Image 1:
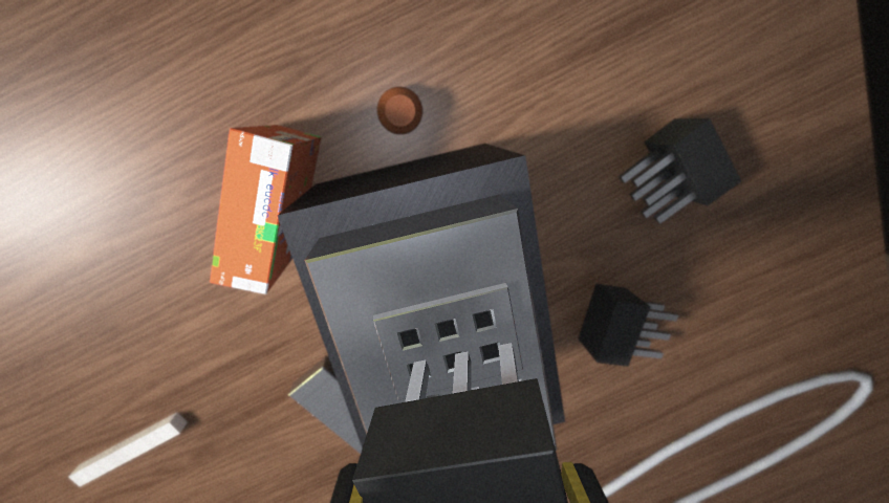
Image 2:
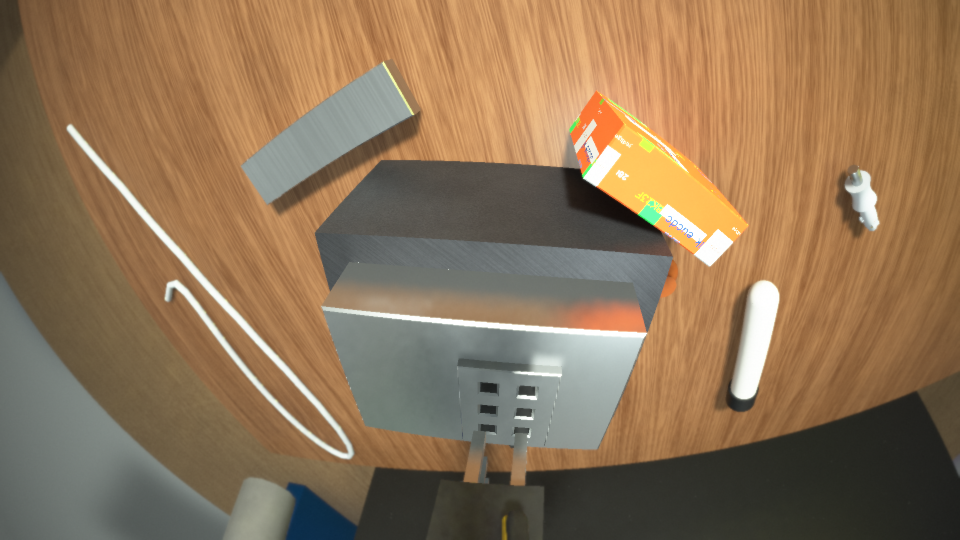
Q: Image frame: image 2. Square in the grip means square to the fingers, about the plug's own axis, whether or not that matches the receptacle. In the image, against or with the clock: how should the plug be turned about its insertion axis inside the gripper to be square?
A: with the clock
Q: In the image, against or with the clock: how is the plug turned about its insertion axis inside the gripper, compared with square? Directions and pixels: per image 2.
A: against the clock
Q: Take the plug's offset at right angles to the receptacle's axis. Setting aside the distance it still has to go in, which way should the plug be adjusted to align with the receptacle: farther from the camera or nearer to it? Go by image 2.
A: Nearer
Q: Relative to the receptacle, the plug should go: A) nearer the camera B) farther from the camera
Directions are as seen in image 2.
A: A
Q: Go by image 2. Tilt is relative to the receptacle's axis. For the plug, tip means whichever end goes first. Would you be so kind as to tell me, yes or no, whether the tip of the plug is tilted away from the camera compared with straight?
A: Yes
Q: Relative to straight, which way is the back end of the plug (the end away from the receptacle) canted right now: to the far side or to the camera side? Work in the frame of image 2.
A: Camera side
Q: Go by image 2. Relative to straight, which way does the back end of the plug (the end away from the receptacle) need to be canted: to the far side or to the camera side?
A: Far side
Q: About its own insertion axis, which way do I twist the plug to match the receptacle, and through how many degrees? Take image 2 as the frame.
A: Clockwise, through 4 degrees.
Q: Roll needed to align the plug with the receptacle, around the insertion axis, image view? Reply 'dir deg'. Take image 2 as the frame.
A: cw 4
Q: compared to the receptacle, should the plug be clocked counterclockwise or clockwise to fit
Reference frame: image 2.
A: clockwise
